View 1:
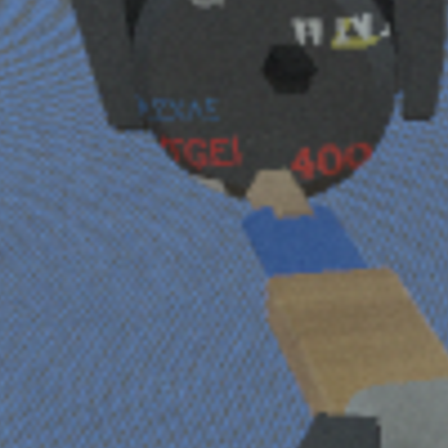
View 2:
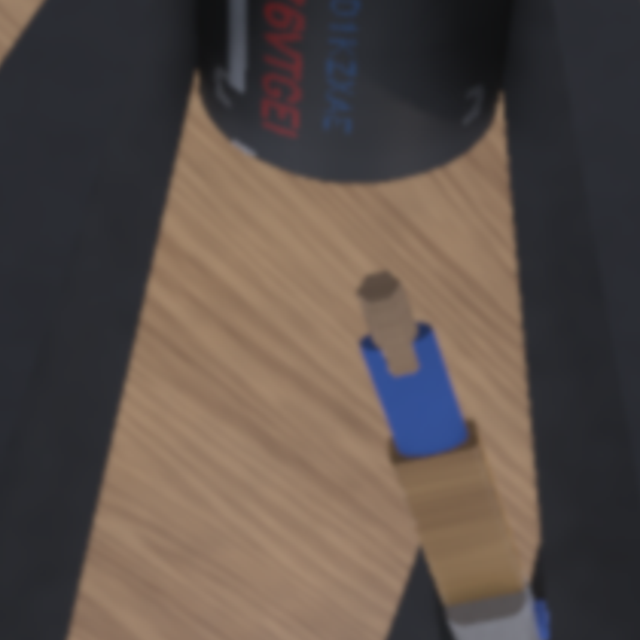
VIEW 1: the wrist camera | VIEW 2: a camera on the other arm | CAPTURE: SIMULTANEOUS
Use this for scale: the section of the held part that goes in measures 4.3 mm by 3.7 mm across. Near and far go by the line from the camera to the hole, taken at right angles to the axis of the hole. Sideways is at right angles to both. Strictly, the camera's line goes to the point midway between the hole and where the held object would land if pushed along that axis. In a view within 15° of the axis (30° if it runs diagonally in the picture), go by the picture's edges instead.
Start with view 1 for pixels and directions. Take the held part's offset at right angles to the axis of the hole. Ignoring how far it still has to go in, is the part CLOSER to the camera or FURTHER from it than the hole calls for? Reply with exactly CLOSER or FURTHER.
FURTHER

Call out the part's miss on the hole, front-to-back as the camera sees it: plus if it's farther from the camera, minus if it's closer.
+1.8 mm

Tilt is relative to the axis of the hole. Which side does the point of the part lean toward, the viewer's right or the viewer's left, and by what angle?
The viewer's left, 16°

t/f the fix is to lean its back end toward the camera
false

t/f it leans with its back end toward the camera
true

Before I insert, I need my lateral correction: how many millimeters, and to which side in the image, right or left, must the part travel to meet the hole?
2.3 mm, left

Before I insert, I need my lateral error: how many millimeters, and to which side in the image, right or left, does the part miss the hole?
2.3 mm, right
